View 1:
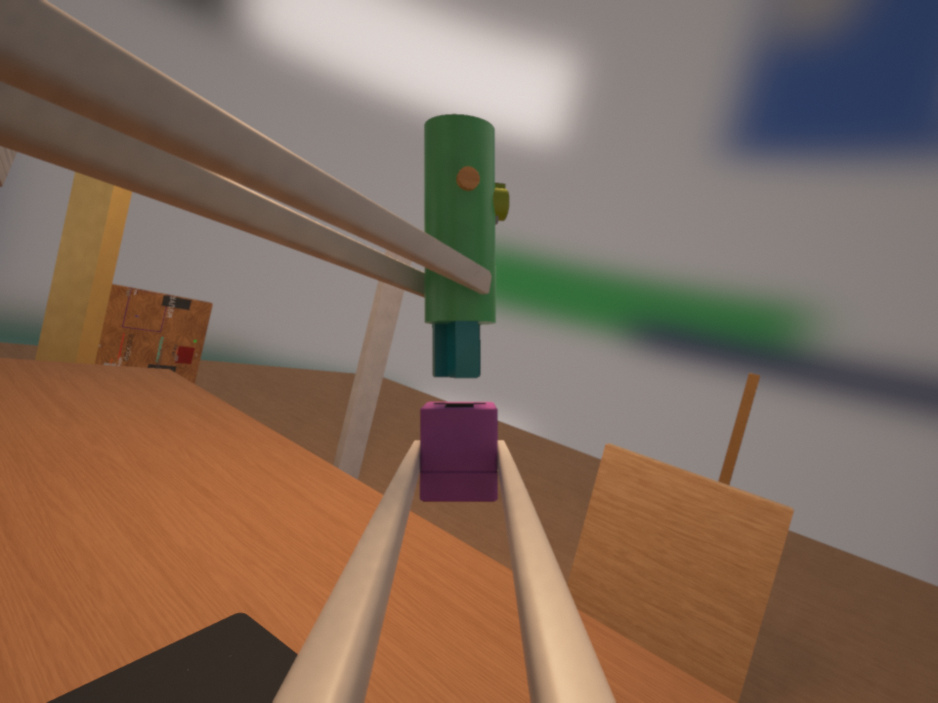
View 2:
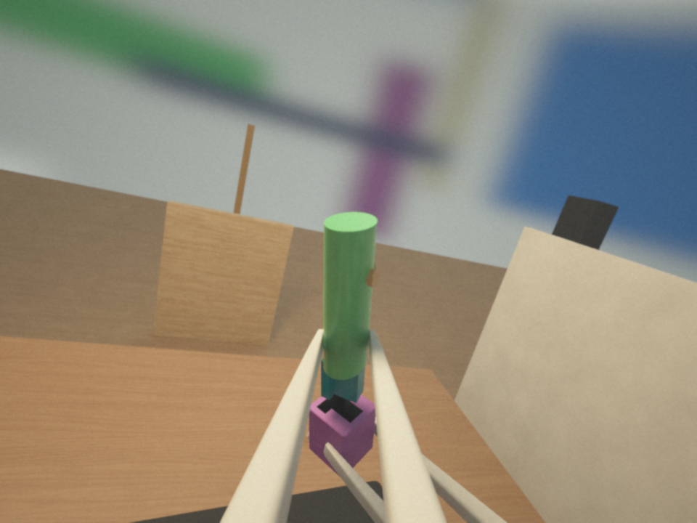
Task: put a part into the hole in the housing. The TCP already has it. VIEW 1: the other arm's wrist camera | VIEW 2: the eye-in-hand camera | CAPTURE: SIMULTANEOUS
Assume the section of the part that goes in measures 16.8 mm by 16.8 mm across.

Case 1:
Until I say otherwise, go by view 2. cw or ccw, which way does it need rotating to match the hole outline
cw
